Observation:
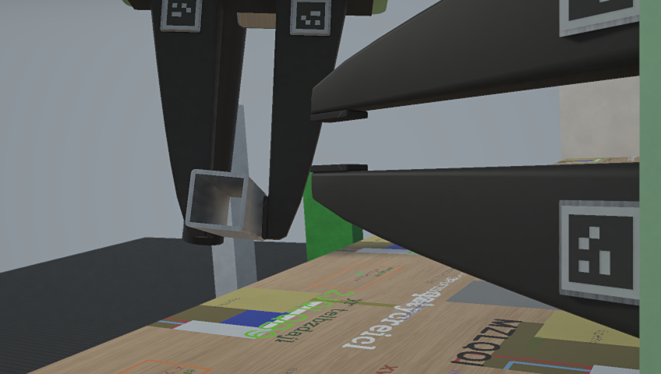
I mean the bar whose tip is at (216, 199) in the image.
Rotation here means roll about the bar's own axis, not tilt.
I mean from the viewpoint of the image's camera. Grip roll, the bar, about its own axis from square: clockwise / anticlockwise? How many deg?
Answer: 3.7° clockwise

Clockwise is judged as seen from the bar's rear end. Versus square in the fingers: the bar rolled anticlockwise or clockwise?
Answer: Anticlockwise
